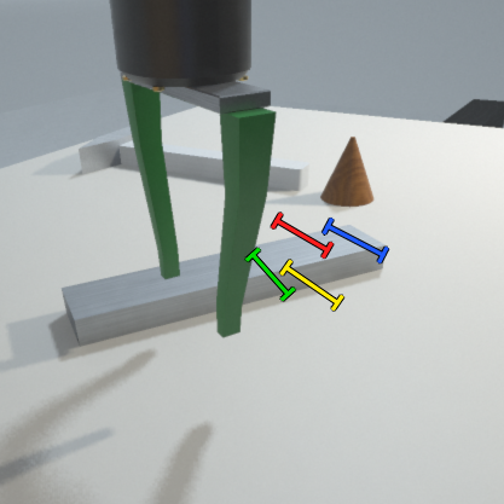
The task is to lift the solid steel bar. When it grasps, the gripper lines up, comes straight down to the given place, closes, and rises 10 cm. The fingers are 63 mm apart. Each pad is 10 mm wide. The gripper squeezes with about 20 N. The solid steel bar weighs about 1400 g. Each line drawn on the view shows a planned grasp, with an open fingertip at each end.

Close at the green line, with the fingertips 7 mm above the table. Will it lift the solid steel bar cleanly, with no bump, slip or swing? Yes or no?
No
